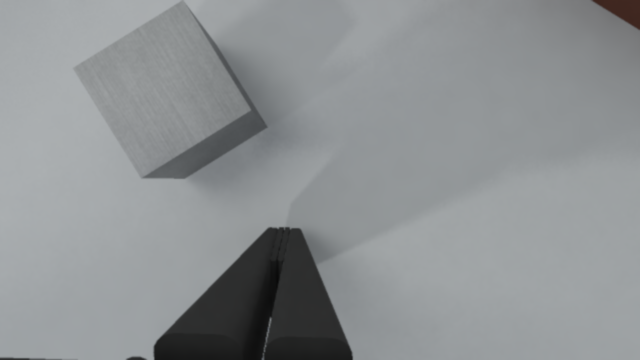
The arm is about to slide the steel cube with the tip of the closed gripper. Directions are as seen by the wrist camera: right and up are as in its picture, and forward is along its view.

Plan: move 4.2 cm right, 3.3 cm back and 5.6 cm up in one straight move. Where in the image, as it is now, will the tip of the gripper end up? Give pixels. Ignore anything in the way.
(453, 35)

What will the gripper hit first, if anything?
Nothing

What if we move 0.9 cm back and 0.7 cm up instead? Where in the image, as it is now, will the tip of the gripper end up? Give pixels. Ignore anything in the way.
(281, 235)

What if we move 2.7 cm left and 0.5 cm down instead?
(196, 269)

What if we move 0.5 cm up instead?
(284, 235)
